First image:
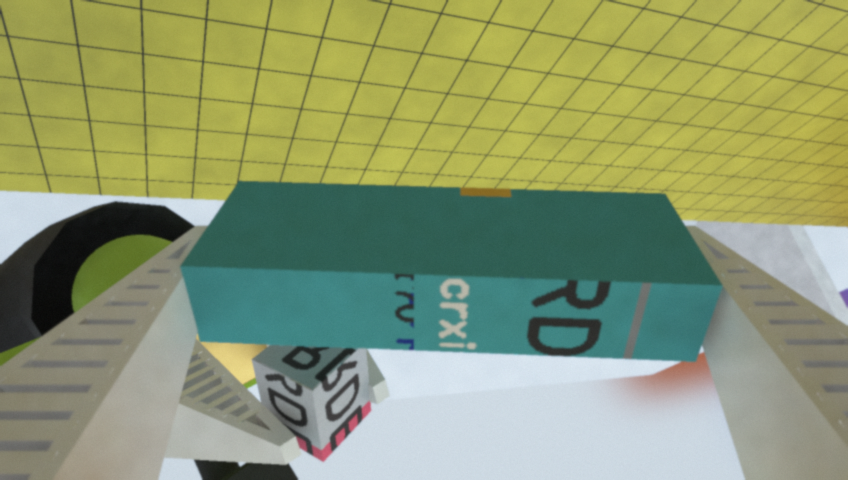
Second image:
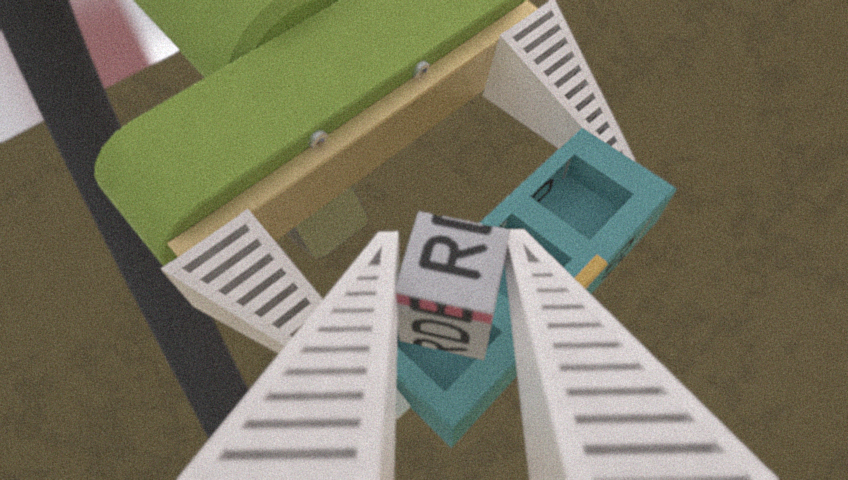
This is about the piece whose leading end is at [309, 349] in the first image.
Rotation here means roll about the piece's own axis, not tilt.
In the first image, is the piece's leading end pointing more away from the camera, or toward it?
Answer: toward
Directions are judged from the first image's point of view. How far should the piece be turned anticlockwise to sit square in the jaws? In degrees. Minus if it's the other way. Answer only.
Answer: -15
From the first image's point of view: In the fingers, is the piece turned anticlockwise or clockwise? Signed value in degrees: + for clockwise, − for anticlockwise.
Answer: -15
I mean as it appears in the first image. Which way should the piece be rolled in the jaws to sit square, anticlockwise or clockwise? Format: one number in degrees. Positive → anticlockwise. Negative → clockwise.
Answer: -15
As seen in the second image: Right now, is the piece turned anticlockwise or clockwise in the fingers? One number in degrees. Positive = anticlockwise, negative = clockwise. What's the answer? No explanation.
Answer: -15
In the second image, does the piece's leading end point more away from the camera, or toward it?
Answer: away
